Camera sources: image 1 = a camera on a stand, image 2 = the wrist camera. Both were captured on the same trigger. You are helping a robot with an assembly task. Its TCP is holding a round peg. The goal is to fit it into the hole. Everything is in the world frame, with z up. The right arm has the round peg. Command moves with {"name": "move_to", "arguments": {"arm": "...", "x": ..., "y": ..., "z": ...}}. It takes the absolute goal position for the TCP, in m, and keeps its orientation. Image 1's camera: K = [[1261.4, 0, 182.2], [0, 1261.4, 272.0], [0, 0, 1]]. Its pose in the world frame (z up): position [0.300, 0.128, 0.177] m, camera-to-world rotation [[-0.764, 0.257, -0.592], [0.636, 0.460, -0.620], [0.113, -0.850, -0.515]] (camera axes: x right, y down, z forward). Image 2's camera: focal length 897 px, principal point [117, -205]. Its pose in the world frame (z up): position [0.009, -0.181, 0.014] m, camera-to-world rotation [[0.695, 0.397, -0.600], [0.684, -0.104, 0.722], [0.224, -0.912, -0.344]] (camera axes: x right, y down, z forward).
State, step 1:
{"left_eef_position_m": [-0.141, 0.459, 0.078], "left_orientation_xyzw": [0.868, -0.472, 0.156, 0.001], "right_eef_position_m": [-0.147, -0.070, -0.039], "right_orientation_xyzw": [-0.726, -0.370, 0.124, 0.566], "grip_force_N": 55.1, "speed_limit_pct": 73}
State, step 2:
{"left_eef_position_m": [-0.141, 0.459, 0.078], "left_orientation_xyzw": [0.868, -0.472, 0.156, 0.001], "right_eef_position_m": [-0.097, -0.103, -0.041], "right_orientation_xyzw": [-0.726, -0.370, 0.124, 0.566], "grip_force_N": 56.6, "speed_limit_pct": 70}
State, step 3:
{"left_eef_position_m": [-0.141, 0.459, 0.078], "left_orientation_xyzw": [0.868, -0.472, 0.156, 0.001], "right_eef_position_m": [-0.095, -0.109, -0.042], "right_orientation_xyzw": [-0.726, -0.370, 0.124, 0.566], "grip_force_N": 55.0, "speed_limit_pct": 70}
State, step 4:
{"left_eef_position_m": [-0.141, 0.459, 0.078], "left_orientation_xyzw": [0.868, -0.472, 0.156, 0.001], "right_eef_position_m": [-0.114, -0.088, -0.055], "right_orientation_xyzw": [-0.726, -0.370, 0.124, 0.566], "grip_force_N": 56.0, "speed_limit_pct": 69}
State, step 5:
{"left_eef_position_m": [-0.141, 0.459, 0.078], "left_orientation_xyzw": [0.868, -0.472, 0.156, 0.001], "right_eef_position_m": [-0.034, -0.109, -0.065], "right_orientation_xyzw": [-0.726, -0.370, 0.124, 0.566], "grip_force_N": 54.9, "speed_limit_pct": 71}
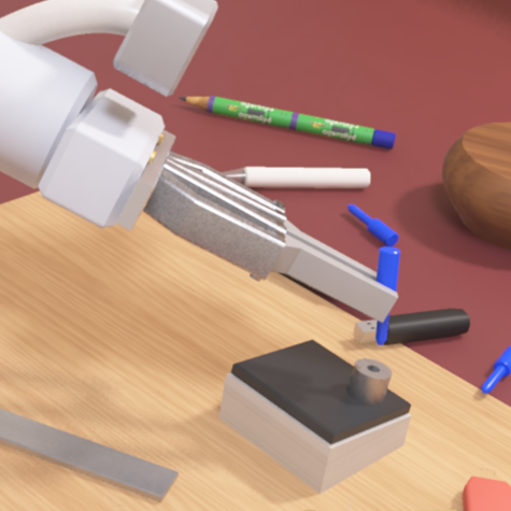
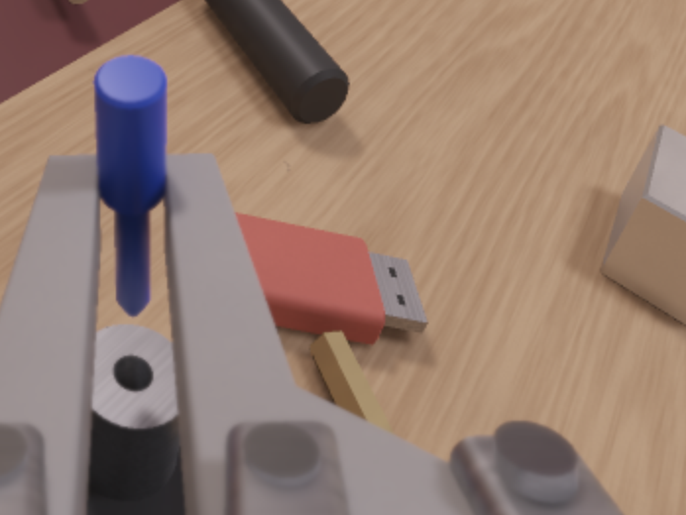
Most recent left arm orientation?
[0.868, -0.472, 0.156, 0.001]
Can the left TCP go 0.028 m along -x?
{"name": "move_to", "arguments": {"arm": "left", "x": -0.169, "y": 0.459, "z": 0.078}}
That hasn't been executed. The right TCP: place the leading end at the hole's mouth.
{"name": "move_to", "arguments": {"arm": "right", "x": -0.032, "y": -0.108, "z": -0.075}}
